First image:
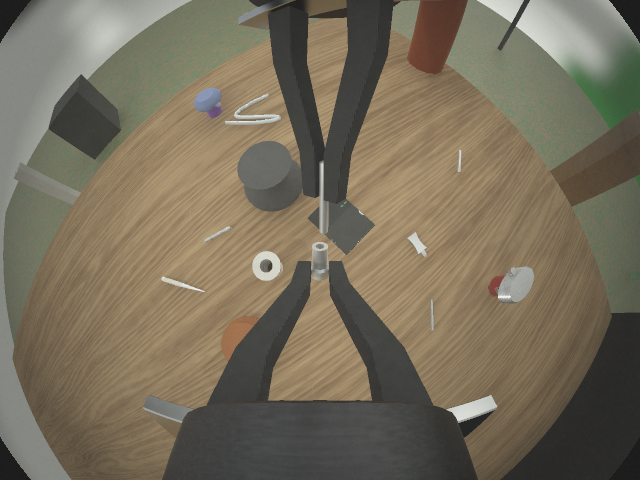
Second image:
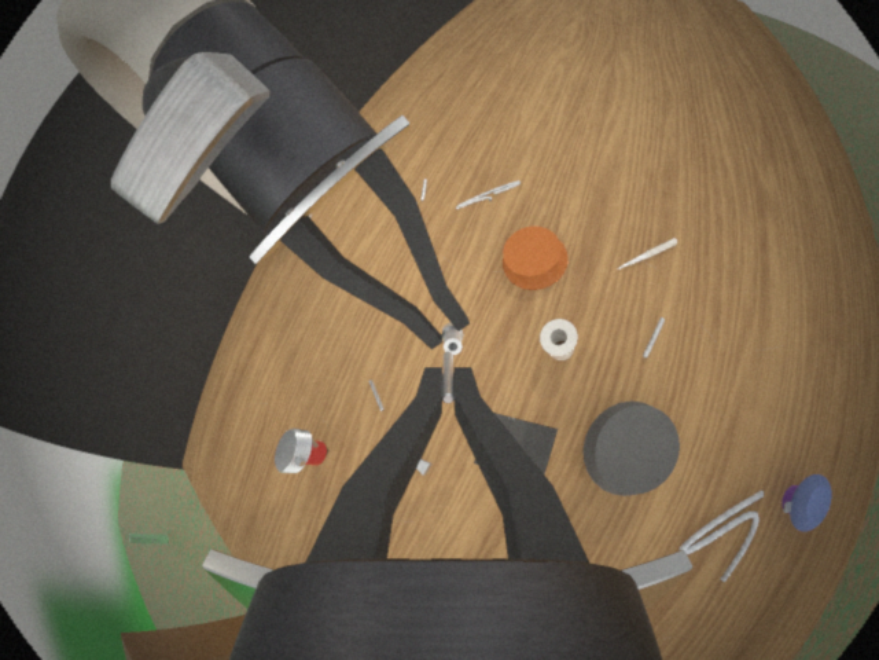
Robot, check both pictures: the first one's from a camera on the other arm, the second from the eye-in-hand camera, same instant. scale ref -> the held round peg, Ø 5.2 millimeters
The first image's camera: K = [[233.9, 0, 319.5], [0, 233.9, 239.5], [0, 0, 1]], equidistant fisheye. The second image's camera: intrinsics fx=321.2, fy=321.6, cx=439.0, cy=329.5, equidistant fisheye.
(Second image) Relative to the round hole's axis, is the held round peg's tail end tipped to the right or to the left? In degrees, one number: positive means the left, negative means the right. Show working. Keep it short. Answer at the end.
Tip at (448, 355)
30 mm back along its center line: (448, 384)
If it were straight, that would be at (448, 384)
The difference has a component of 0.0 px to the right
At about 2.22 px/mm, that's 0.0 / 2.22 = 0.0 mm
Its tail end leans asin(0.0 / 30) = 0° that way
Answer: 0
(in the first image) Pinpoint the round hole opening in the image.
(319, 246)
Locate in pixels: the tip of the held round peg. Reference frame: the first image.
(323, 232)
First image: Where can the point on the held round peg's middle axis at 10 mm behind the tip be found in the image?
(323, 217)
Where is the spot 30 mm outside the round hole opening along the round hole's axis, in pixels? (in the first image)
(319, 201)
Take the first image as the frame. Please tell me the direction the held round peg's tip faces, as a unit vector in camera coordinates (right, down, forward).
[0.00, 0.85, 0.52]
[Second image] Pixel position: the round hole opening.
(452, 346)
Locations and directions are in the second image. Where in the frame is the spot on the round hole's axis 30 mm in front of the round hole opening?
(453, 372)
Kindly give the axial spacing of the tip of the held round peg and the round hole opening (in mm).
11.0
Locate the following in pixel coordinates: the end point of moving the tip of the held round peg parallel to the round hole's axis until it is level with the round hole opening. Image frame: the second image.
(447, 346)
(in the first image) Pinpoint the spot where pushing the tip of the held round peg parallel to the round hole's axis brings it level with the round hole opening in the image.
(323, 247)
